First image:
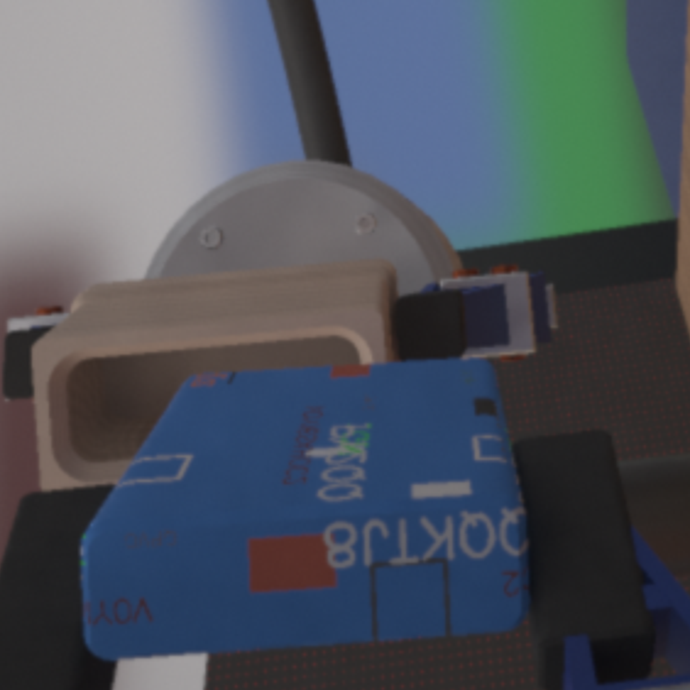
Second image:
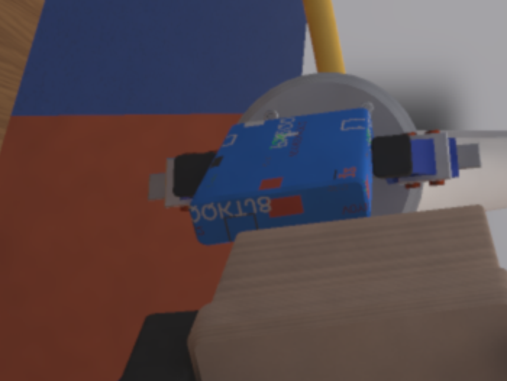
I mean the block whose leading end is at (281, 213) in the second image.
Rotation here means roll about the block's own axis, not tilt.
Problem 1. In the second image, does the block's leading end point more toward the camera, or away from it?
toward
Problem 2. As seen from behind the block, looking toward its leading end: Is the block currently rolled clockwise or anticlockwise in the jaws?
clockwise
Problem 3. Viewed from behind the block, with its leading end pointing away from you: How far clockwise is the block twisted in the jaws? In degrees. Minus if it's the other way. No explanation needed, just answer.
3
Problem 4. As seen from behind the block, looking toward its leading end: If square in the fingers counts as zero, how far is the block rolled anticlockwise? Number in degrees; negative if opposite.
-3
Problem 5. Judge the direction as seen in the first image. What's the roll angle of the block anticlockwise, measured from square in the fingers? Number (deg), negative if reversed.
-3
